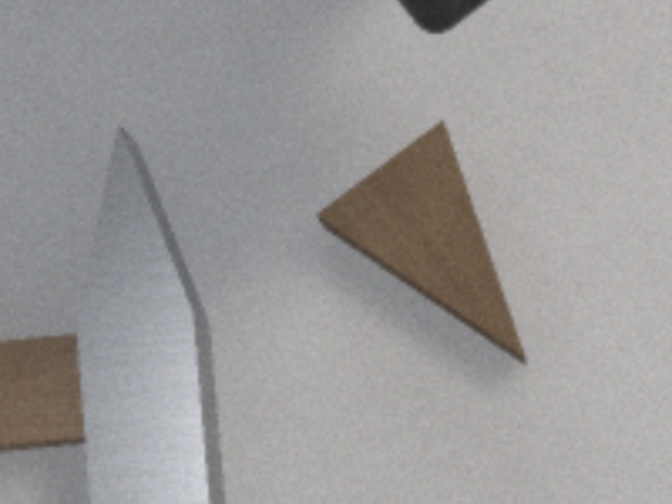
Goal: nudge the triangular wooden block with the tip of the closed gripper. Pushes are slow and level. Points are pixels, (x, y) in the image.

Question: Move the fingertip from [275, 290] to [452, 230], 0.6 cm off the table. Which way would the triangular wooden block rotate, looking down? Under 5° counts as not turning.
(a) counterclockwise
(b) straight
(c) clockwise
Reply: c
